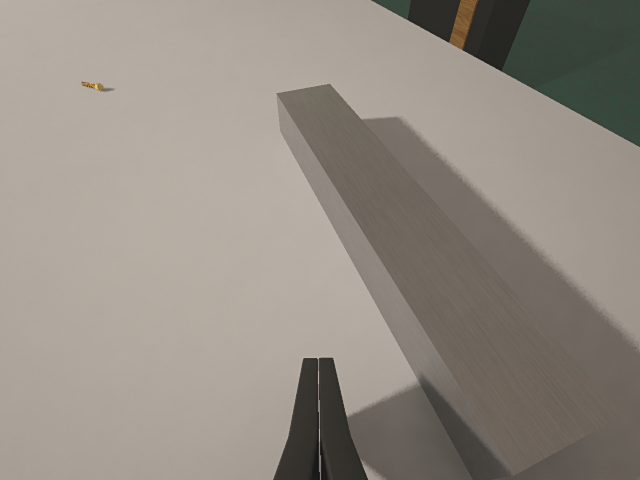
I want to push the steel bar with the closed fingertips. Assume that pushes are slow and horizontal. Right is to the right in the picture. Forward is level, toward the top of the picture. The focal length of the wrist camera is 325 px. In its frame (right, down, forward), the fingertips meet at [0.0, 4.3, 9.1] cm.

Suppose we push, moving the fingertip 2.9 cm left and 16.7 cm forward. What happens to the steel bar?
It slides along with almost no turn.

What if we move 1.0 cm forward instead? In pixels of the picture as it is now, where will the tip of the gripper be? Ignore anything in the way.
[318, 359]
